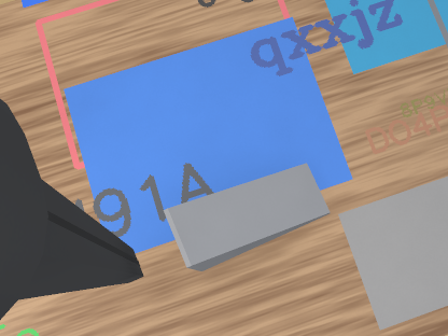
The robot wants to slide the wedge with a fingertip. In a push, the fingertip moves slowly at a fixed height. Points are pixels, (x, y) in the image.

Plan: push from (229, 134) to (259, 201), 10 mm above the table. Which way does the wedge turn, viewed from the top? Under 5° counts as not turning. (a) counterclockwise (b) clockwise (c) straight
b
